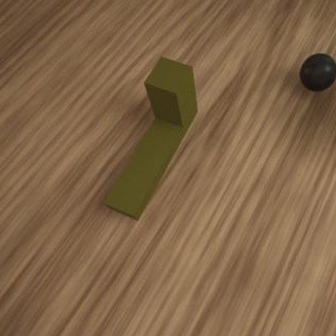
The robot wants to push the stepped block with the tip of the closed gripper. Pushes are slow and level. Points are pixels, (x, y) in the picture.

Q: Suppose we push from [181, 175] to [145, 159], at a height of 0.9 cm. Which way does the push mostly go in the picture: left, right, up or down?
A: left

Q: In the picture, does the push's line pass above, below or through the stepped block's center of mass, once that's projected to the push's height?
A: Below it

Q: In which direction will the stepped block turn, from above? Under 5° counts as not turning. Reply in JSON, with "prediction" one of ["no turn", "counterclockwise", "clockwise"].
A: {"prediction": "clockwise"}
